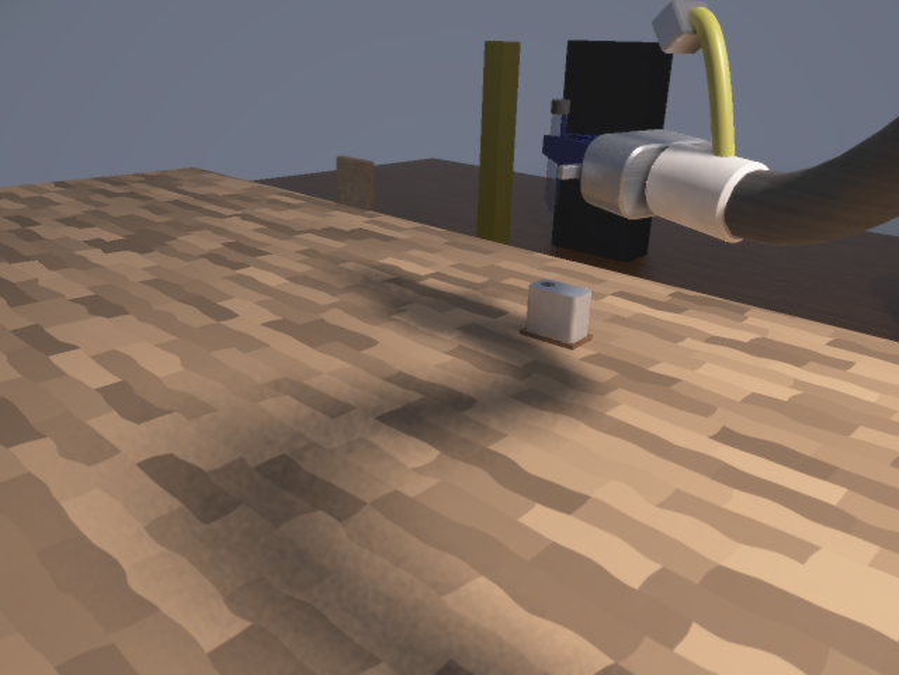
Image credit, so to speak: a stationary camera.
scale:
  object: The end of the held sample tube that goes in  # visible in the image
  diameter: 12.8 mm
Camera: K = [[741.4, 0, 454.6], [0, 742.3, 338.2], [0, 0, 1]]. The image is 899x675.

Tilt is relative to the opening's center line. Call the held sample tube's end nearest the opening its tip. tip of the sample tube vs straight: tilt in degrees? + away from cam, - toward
+4°

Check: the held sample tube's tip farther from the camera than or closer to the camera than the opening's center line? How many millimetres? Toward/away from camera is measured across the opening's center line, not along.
Unclear from this view: probably between 15 mm closer and 3 mm farther. A closer look or another angle would help.
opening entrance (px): [547, 284]
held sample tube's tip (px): [550, 211]
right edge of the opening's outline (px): [554, 284]
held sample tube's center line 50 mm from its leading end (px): [555, 154]
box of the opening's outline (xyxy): [540, 282, 554, 286]
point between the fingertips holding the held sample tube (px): [552, 143]
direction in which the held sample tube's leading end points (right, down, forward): [-0.04, 0.90, 0.44]
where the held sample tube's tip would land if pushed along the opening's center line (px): [544, 284]
